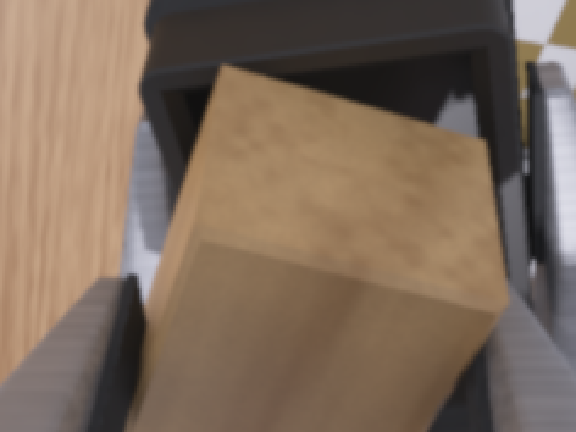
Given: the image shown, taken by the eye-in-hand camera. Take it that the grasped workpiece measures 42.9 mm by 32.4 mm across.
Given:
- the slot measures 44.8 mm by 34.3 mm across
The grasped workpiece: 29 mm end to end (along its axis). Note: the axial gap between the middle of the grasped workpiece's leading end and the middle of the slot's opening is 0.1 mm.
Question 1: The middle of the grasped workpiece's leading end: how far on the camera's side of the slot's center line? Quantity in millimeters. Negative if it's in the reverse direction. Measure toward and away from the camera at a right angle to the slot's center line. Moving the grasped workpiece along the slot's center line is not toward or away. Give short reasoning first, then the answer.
Leading end at [301, 226], slot at [355, 224]
Gap along the axis ≈ 0.1 mm
Pushed straight in, it lands at [301, 225]
Its miss has a component of 3.0 px farther from the camera
Scale that way ≈ 5.72 px/mm
Offset = 3.0 / 5.72 = 0.5 mm
=> -0.5

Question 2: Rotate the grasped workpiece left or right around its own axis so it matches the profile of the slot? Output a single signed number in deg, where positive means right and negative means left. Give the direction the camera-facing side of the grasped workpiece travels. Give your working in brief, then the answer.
Across its leading end, its midline runs from [187, 196] to [411, 255]
Matched to the slot, that would run from [187, 240] to [418, 212]
So it's rolled about 29° right
=> -29

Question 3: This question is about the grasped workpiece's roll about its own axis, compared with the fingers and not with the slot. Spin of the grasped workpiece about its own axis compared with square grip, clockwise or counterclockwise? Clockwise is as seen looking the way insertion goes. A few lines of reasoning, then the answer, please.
Across its leading end, its midline runs from [187, 196] to [411, 255]
Square in the fingers, that would run from [184, 227] to [419, 225]
So it's rolled about 20° clockwise
=> clockwise

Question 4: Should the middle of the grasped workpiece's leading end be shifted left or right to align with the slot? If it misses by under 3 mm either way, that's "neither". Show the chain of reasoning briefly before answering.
Leading end at [301, 226], slot at [355, 224]
Gap along the axis ≈ 0.1 mm
Pushed straight in, it lands at [301, 225]
Its miss has a component of 53.0 px left
Scale that way ≈ 7.72 px/mm
Offset = 53.0 / 7.72 = 6.9 mm
=> right

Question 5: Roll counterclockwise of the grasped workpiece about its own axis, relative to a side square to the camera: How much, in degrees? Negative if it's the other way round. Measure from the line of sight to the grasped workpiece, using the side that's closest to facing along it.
-15

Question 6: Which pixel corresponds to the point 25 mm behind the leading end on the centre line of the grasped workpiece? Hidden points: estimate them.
[292, 377]

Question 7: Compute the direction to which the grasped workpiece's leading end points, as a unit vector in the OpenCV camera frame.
[0.01, -0.64, 0.77]
